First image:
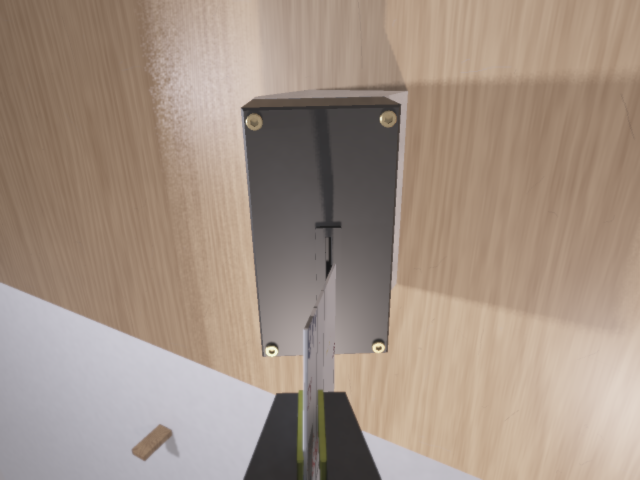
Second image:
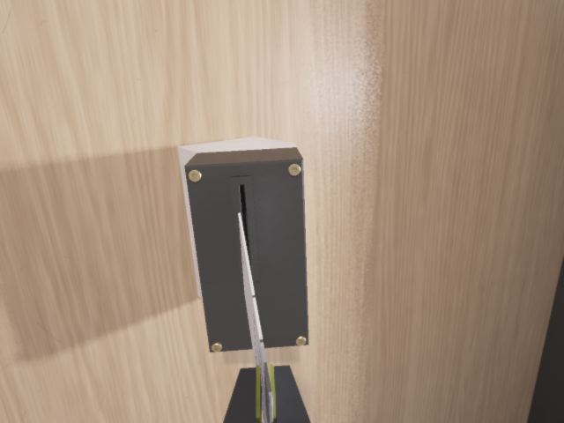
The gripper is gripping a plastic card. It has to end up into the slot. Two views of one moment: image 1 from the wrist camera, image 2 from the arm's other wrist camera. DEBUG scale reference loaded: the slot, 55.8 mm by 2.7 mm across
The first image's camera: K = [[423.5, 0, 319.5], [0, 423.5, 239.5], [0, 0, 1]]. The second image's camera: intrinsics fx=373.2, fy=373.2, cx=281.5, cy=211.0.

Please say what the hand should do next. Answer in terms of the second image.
Tilt the plastic card's tail end 10.1° left and 15.8° closer to the camera, pivoting on its tip. Move the plastic card 0.8 mm closer to the camera. Then push it straight in.
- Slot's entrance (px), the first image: [329, 291]
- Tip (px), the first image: [334, 328]
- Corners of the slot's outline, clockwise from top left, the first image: [325, 237], [331, 237], [332, 339], [326, 340]
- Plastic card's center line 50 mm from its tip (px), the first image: [322, 381]
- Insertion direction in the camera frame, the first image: [-0.03, -0.39, 0.92]
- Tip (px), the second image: [242, 256]
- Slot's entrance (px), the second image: [245, 231]
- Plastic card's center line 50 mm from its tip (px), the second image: [256, 342]
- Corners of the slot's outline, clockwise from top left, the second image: [239, 185], [244, 184], [251, 274], [247, 275]
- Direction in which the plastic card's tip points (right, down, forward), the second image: [-0.19, -0.57, 0.80]
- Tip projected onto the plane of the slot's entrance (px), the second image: [245, 233]
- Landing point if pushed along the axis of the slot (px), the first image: [330, 290]
